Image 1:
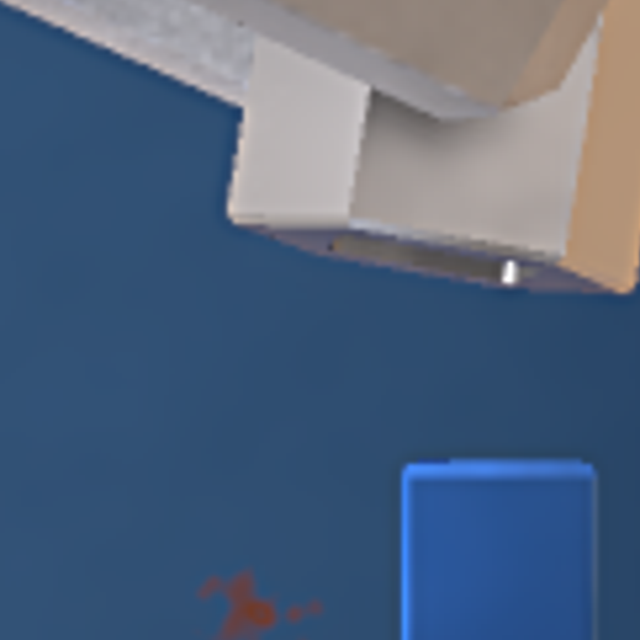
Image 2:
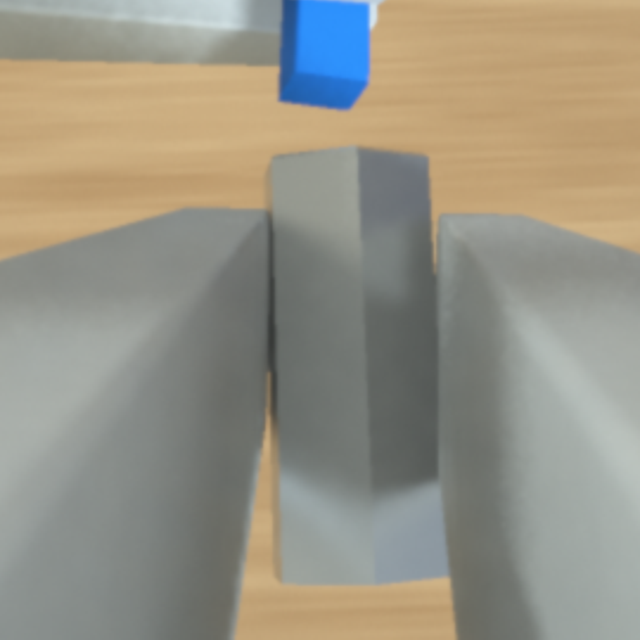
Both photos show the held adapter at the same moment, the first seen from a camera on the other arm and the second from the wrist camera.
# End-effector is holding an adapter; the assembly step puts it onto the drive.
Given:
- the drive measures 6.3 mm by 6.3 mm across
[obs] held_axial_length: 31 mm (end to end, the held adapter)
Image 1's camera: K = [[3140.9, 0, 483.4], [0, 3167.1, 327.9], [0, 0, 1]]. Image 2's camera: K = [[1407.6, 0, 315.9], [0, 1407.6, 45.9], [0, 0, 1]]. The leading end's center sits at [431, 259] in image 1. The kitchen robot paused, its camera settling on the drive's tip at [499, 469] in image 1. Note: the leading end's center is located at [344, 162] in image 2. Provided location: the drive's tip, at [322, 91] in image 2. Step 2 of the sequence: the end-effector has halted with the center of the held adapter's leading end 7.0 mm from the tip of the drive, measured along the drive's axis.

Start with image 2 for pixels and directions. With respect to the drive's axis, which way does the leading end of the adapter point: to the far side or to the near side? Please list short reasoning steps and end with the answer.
If it were straight, the adapter would be seen about 69° from end-on
It's seen about 79° from end-on
Its tail end leans 79 - 69 = 10° to the far side, so its leading end points to the near side
=> near side
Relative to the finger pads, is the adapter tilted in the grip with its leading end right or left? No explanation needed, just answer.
left
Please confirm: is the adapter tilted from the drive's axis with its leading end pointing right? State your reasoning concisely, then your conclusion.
Leading end at [344, 162]
30 mm back along its center line: [359, 562]
If it were straight, that would be at [335, 561]
The difference has a component of 26.0 px right
At about 13.9 px/mm, that's 26.0 / 13.9 = 1.9 mm
Its tail end leans asin(1.9 / 30) = 4° that way, so its leading end points left
=> no
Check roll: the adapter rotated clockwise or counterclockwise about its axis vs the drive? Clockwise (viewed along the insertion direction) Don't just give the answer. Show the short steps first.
Across its leading end, its midline runs from [267, 163] to [419, 161]
Matched to the drive, that would run from [269, 161] to [417, 163]
So it's rolled about 8° counterclockwise
=> counterclockwise
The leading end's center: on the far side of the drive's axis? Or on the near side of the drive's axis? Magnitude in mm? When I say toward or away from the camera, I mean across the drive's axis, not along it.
1.9 mm to the near side
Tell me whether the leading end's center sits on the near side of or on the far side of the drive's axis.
near side
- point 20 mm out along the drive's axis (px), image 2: [315, 329]
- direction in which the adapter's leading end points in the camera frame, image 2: [-0.03, -0.96, 0.27]
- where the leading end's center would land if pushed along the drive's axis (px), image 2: [345, 83]
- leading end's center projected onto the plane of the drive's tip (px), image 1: [431, 466]
